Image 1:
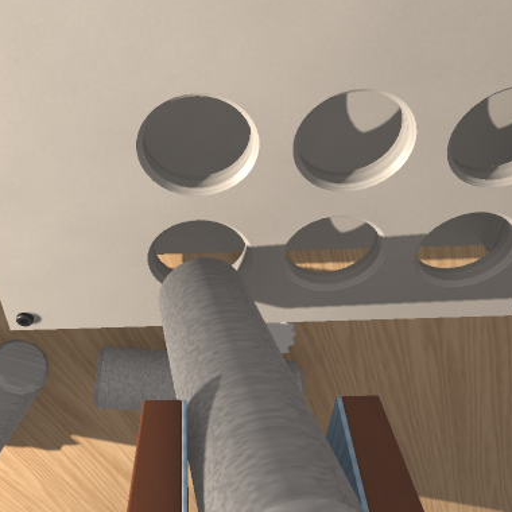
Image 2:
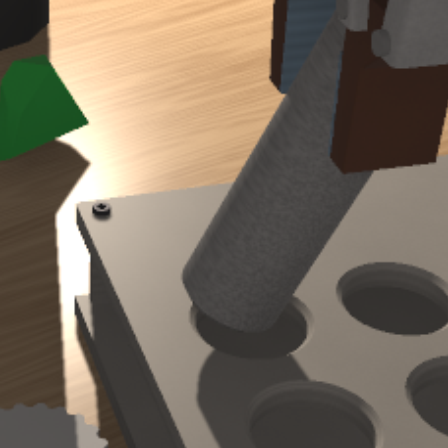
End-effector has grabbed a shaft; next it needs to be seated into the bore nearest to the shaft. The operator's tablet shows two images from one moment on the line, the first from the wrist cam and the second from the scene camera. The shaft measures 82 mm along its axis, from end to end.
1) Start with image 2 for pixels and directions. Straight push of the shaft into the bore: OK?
No. Swing the shaft's rear end 22 deg to the left, pivoting on its leading end. Move the shaft 6.1 mm to the right and 2.6 mm further from the camera. Then push it straight in.
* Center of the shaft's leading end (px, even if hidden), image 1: [201, 294]
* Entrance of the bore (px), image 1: [200, 259]
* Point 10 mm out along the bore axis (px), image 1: [201, 287]
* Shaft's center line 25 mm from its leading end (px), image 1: [219, 346]
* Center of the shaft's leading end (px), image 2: [225, 300]
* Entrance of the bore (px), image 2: [251, 319]
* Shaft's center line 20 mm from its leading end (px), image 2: [266, 234]
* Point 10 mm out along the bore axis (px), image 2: [254, 283]
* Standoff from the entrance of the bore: 6.6 mm
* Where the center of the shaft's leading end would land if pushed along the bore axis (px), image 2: [223, 323]
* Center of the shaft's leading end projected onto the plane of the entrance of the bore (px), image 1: [200, 276]
